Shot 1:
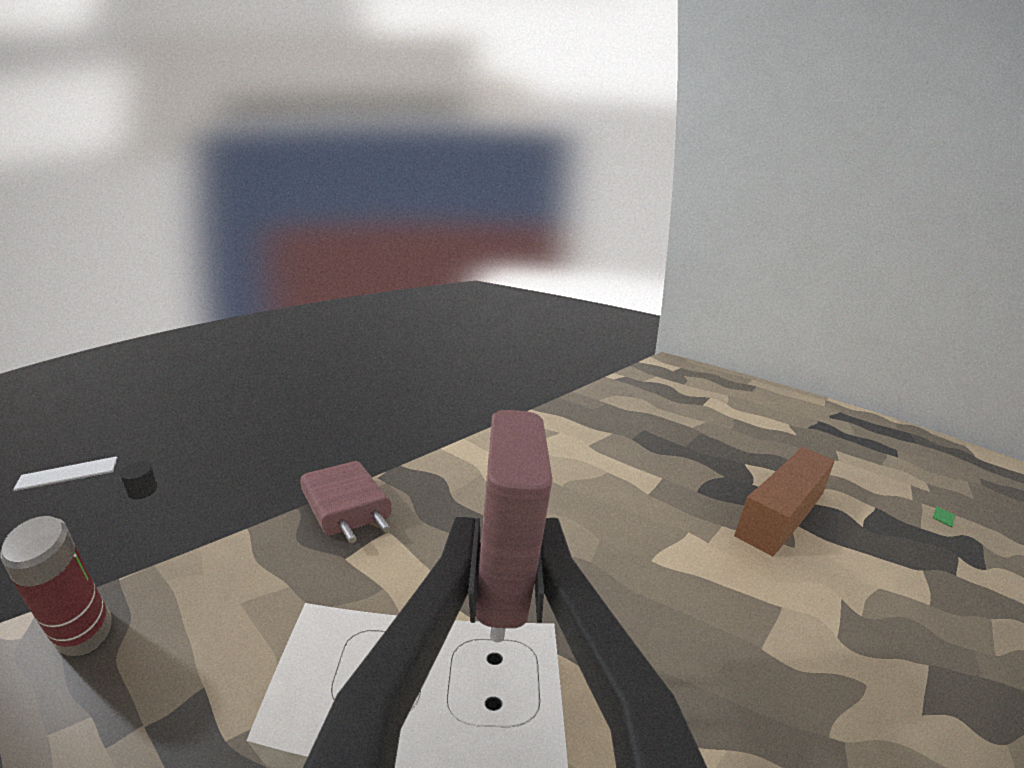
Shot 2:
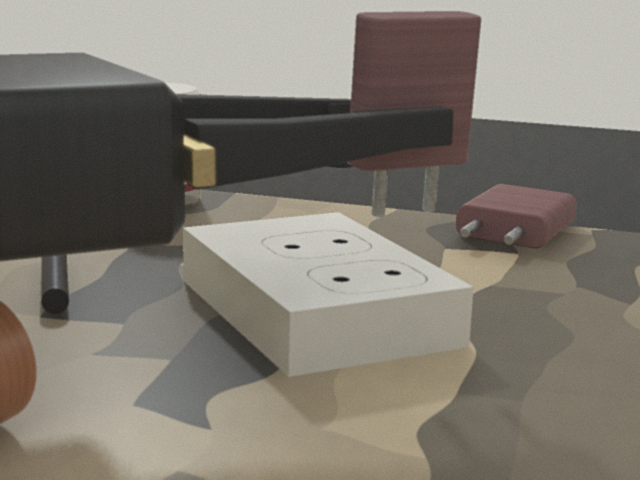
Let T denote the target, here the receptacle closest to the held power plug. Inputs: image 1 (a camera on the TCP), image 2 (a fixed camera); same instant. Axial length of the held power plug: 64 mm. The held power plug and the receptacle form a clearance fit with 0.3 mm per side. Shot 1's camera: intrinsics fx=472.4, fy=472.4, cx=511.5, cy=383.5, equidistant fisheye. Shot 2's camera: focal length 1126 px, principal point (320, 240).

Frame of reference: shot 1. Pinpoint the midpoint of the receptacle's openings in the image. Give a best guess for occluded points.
(494, 680)

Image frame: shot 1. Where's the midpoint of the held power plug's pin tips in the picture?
(497, 615)

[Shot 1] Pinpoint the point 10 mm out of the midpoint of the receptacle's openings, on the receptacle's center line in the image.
(494, 663)

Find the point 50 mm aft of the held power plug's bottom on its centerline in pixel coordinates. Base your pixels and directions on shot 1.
(513, 489)

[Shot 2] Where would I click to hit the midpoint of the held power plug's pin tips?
(403, 213)

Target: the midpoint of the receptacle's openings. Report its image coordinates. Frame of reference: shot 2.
(367, 276)

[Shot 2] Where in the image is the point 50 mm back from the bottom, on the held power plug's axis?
(416, 60)

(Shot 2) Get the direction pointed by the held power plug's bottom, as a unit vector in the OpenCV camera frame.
[-0.05, 0.94, 0.33]

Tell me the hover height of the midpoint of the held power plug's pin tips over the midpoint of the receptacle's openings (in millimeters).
20.2 mm

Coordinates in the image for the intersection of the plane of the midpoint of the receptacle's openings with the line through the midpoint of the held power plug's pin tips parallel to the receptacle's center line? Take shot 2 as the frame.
(400, 272)

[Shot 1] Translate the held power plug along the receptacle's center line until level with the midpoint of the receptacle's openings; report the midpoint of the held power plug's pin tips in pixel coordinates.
(496, 652)

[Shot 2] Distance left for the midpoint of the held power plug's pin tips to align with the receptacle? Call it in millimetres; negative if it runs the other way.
10.9

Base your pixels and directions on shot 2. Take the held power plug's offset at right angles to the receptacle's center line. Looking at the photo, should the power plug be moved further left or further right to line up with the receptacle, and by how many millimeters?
Further left, 10.9 mm

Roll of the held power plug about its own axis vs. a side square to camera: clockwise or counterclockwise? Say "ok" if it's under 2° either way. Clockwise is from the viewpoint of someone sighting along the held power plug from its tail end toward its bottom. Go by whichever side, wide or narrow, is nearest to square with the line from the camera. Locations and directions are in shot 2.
Counterclockwise

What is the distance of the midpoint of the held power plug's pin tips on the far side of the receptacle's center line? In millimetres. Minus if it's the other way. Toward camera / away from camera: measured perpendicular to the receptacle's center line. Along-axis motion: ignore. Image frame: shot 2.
5.7

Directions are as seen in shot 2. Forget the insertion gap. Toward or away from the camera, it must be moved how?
Toward the camera

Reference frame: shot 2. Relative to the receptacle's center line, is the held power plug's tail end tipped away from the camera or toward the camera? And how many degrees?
Toward, 3°

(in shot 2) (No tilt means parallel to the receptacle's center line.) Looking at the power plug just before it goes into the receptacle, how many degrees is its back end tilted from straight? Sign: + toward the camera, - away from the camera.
+3°

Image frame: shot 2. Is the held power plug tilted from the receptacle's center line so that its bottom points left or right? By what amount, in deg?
Left, 1°

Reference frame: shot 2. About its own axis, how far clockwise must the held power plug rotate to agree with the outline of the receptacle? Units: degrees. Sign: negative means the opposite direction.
0

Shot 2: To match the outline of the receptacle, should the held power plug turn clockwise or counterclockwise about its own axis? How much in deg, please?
0°

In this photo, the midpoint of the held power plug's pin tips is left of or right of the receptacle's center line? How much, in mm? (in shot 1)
Right, 0.2 mm
